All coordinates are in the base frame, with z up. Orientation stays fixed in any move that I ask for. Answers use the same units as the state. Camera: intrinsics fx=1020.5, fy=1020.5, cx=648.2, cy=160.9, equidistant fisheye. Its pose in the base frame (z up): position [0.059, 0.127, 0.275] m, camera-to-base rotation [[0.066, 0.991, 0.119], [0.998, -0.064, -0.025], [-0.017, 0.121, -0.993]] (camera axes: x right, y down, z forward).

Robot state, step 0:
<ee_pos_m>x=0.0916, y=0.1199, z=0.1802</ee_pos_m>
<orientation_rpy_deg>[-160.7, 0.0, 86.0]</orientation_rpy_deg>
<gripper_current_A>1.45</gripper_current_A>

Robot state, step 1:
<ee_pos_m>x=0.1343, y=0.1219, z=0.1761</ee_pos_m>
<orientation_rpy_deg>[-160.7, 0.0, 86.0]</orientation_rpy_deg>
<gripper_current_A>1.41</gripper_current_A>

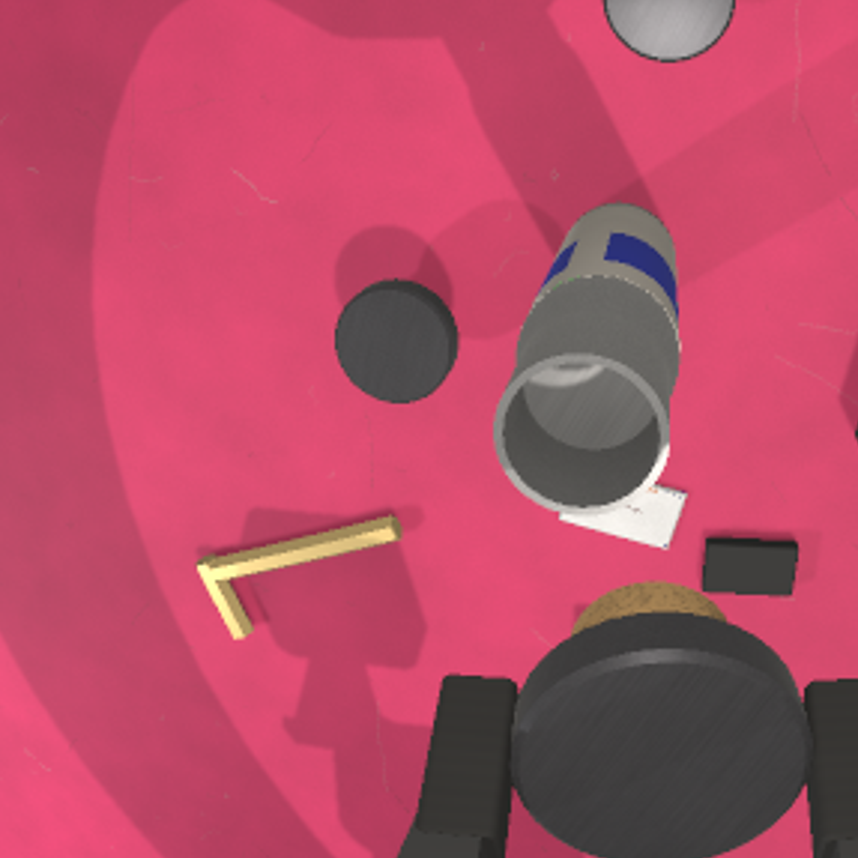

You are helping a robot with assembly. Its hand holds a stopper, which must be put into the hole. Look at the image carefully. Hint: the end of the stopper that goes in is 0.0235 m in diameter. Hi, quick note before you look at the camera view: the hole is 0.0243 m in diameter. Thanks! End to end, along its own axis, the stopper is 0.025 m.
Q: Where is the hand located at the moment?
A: x=0.1343, y=0.1219, z=0.1761
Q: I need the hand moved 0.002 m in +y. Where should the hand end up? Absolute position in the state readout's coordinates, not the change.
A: x=0.1343, y=0.1239, z=0.1761
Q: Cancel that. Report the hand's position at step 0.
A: x=0.0916, y=0.1199, z=0.1802
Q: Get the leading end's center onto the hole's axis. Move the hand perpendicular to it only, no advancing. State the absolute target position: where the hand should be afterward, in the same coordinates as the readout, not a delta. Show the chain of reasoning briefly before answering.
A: Now at x=0.1343, y=0.1219, z=0.1761
Move by x=-0.0168, y=-0.0102, z=0.0000
x: 0.1343 - 0.0168 = 0.1175
y: 0.1219 - 0.0102 = 0.1117
z: 0.1761 + 0.0000 = 0.1761
=> x=0.1175, y=0.1117, z=0.1761
